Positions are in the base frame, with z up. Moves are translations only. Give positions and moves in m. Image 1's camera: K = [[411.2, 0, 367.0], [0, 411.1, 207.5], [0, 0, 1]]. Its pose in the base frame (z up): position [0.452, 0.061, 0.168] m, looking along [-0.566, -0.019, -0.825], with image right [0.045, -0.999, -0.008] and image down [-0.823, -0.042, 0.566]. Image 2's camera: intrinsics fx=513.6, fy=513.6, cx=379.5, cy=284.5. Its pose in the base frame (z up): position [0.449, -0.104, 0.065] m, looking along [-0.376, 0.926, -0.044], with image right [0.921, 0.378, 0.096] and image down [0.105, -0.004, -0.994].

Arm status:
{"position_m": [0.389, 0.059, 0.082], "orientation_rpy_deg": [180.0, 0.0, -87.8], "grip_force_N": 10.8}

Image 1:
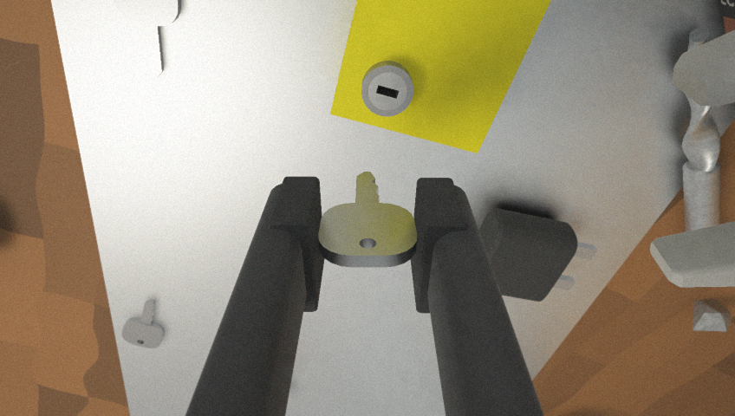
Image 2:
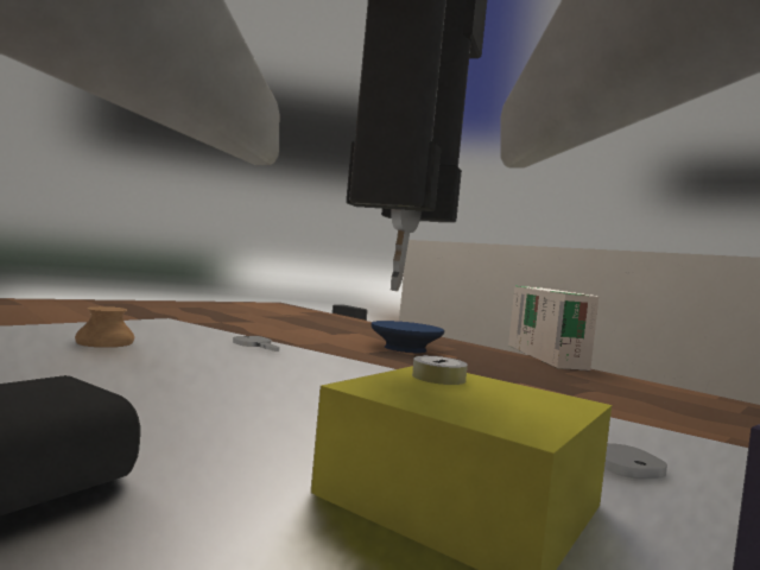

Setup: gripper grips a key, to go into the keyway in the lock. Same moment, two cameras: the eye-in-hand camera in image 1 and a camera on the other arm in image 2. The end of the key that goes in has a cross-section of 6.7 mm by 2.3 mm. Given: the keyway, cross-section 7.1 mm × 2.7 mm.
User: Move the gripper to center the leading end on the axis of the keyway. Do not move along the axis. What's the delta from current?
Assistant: [0.020, -0.005, 0.000]
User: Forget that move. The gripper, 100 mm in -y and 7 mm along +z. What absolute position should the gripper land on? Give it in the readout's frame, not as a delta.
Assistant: [0.389, -0.041, 0.089]
